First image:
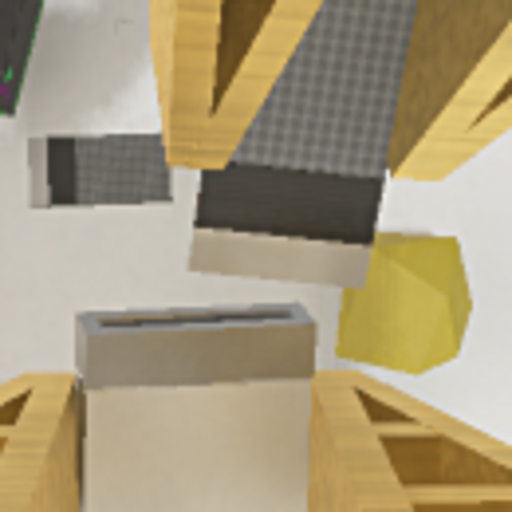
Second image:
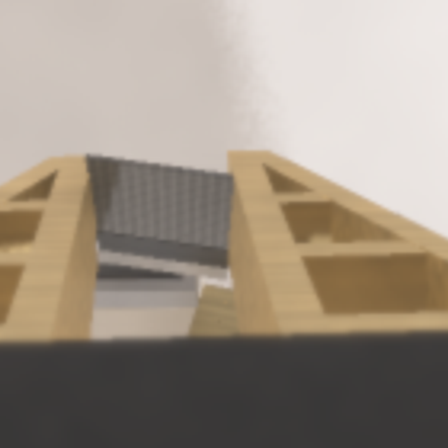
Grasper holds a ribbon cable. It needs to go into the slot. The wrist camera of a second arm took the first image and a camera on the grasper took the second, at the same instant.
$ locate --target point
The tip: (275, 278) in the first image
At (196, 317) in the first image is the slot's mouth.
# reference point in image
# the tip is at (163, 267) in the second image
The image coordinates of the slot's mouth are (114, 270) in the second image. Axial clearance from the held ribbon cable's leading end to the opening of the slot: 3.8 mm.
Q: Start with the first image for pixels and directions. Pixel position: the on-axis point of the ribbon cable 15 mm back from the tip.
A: (305, 110)

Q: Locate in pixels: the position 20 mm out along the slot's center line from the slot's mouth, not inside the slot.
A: (202, 89)

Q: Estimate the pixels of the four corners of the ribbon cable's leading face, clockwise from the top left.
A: (186, 267), (361, 285), (363, 289), (187, 271)

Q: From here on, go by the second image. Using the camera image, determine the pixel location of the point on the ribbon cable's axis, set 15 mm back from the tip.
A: (162, 221)

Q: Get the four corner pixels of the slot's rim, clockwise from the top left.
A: (48, 263), (181, 262), (180, 277), (47, 278)

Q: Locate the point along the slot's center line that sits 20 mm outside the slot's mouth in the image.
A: (89, 196)

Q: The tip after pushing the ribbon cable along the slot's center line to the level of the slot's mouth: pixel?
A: (166, 280)

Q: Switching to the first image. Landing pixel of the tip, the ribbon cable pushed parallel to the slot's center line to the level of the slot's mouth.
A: (273, 319)

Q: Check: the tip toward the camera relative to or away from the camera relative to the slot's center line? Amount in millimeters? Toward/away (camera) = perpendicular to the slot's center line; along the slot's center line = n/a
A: 0.3 mm away

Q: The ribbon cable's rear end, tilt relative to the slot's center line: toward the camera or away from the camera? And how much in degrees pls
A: 3 degrees toward

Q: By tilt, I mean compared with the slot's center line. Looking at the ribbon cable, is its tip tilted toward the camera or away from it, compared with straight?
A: away

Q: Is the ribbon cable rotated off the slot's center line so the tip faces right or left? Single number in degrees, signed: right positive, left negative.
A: -7

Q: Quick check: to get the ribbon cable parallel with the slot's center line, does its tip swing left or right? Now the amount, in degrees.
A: 7 degrees right

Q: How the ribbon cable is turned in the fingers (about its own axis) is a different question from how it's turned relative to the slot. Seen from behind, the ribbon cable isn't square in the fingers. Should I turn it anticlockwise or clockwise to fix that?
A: anticlockwise

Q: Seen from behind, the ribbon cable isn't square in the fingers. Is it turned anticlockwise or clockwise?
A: clockwise

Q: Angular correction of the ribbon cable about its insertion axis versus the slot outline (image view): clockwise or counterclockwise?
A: counterclockwise

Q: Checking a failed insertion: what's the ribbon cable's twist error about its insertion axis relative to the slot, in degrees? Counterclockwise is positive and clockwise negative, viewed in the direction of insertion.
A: -7°

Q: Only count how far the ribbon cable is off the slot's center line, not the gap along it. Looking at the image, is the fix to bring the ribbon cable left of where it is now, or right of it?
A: The fix is to bring it left.

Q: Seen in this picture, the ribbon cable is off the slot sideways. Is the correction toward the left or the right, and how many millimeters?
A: Toward the left, 6.8 mm

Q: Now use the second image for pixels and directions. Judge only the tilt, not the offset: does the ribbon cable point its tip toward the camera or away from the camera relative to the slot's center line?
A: away

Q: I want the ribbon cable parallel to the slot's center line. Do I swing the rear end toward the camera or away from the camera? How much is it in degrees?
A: 6 degrees away

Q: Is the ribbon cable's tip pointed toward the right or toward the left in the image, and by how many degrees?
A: Toward the left, 4°

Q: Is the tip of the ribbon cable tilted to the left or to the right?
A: The tip is tilted to the left.
